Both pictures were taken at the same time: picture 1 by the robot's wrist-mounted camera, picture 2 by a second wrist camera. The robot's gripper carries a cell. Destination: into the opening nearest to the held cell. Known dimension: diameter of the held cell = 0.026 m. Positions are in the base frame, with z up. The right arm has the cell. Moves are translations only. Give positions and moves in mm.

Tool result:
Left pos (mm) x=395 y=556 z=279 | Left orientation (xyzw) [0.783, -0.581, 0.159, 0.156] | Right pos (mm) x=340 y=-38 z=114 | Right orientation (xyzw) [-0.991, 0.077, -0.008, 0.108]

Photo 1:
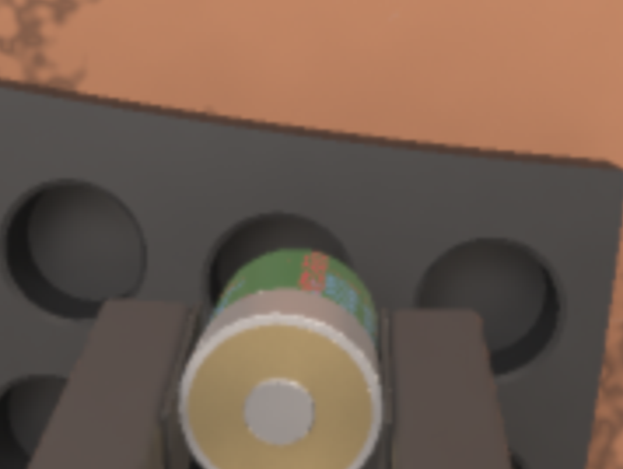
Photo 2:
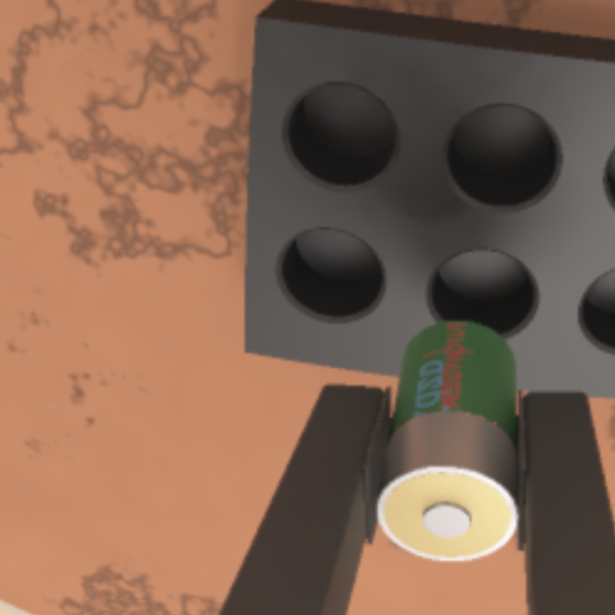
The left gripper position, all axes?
x=395 y=556 z=279
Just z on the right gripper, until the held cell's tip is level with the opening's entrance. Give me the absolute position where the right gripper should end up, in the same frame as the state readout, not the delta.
x=340 y=-38 z=83
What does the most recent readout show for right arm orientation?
[-0.991, 0.077, -0.008, 0.108]
